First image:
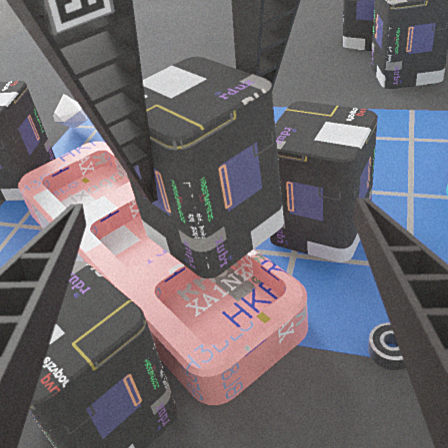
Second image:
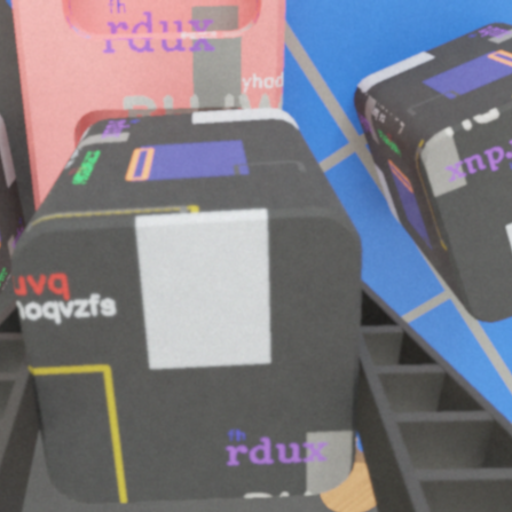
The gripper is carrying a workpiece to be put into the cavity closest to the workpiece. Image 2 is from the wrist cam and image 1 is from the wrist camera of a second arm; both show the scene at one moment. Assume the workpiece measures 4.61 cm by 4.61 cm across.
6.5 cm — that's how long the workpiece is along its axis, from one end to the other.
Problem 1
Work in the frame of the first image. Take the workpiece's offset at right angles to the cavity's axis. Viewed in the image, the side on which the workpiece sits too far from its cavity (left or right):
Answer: Right

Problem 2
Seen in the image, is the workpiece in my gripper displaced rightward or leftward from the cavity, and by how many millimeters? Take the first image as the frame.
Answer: Rightward, 2.8 mm

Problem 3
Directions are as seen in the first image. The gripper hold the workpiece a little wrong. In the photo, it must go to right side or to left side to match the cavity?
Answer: Left side

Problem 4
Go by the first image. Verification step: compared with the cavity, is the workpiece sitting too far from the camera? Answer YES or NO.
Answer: YES

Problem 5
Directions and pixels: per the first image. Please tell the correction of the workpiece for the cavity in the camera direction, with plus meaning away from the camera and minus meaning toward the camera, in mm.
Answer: -8.1 mm

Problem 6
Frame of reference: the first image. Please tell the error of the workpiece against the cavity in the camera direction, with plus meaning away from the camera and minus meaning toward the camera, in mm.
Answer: +8.1 mm

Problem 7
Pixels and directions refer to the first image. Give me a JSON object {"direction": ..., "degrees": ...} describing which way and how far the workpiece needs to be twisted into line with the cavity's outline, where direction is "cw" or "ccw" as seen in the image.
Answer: {"direction": "cw", "degrees": 2}

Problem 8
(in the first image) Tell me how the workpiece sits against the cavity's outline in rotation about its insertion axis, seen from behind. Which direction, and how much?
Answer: Counterclockwise, 2 degrees

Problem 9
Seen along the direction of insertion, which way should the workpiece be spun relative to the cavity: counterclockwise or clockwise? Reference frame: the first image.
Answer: It should be spun clockwise.

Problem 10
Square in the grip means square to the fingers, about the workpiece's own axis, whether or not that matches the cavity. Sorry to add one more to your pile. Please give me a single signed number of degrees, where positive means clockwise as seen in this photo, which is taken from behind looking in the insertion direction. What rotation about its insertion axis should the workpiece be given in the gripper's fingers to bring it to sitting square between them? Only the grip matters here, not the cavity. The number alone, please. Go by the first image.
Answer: 2

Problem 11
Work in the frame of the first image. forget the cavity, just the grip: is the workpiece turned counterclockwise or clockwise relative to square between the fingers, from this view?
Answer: counterclockwise

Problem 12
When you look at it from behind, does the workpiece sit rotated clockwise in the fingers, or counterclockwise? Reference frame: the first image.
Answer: counterclockwise
